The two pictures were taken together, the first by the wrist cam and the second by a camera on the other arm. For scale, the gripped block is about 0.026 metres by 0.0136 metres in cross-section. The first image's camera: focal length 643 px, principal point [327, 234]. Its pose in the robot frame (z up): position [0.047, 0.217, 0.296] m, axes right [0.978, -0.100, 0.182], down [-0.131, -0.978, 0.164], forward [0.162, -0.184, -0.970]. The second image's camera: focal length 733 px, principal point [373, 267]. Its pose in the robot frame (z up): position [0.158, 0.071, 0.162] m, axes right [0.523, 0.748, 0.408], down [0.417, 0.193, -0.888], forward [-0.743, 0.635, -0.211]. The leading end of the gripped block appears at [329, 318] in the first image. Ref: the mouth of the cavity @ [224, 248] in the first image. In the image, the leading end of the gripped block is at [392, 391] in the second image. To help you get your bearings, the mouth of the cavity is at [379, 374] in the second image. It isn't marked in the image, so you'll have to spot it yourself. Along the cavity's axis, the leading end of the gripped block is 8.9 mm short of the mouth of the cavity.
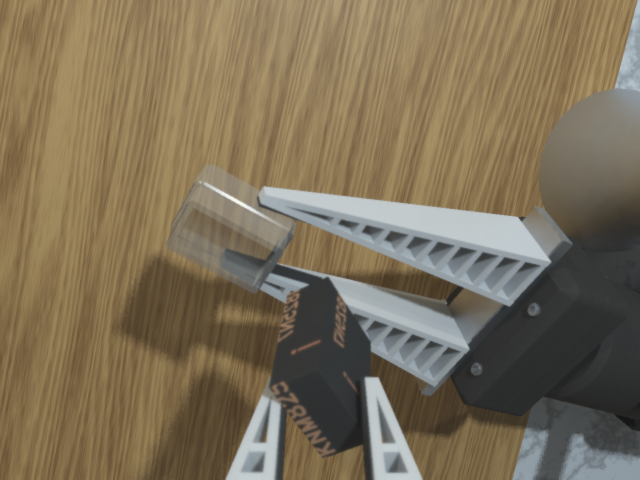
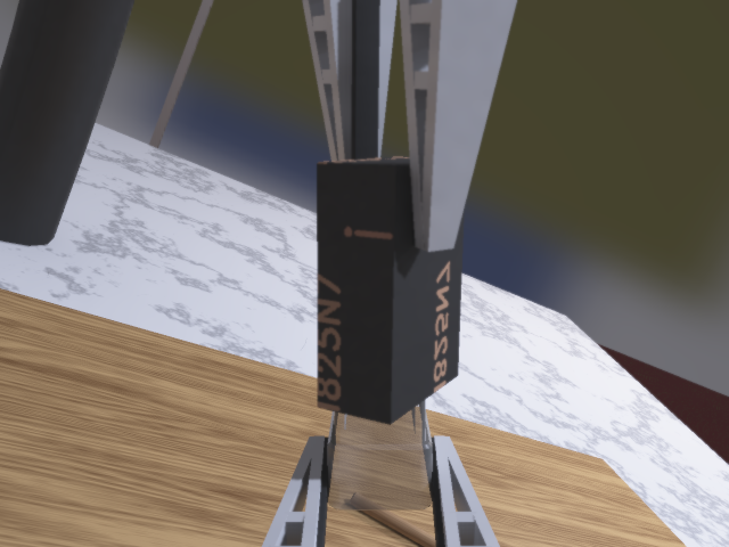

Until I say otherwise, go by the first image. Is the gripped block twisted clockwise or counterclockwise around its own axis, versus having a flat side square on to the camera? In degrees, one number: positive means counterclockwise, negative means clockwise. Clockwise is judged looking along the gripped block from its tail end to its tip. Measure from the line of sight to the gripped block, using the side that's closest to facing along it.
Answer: +34
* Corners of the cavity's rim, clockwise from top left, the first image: [193, 207], [275, 252], [252, 287], [173, 244]
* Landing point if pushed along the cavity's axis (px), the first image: [331, 300]
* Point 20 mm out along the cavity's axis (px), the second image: [379, 286]
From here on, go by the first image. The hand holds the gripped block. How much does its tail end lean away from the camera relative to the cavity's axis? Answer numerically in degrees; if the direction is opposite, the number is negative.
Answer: 0
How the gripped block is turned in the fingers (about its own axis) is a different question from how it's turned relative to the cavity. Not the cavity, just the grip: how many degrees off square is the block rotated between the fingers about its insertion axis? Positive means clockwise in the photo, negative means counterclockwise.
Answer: -30°
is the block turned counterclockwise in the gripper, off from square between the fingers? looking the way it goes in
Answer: yes
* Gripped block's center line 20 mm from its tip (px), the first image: [325, 362]
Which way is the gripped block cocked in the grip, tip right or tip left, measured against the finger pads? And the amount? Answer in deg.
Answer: 4 degrees right
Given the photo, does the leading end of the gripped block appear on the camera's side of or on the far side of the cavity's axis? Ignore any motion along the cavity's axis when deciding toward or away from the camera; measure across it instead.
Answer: Far side
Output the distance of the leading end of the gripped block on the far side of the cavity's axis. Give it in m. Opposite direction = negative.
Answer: +0.0083
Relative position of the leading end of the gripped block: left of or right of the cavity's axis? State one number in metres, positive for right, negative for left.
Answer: +0.0353
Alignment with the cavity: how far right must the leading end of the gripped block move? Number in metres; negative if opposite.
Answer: -0.0353
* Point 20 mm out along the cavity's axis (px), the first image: [208, 285]
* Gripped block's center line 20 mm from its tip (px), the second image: [394, 278]
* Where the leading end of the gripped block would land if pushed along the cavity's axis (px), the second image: [391, 440]
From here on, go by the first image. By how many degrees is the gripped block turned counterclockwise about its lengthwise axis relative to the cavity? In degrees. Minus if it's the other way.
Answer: -30
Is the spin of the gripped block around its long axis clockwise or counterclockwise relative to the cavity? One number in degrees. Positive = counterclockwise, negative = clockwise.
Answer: -30
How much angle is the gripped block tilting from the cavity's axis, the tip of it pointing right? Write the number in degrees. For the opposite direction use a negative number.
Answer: -1
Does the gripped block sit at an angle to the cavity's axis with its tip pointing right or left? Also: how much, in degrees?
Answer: 1 degree left
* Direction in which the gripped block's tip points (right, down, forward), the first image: [0.06, -0.48, 0.88]
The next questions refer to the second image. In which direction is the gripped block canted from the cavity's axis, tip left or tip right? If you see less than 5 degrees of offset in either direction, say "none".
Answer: none
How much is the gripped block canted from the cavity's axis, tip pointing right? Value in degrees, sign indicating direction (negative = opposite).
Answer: -1
